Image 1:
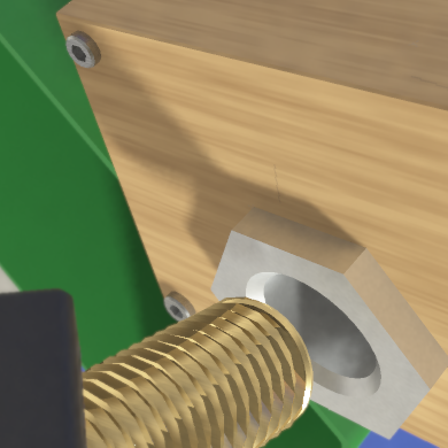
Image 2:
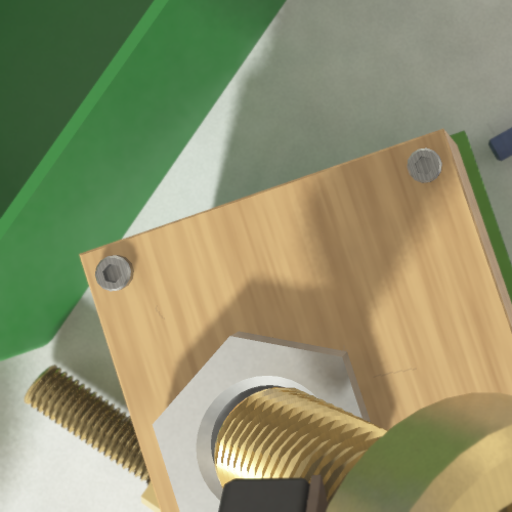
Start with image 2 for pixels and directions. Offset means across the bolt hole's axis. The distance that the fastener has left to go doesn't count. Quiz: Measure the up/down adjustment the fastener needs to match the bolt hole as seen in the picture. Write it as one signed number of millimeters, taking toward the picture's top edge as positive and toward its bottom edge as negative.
-2.6 mm
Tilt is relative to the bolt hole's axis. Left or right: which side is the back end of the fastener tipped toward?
Right
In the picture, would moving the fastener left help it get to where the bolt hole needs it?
Yes
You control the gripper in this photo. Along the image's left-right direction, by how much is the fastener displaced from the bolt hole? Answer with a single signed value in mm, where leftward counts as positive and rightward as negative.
-3.5 mm
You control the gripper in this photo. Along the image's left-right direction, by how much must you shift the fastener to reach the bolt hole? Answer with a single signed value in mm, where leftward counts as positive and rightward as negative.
+3.5 mm
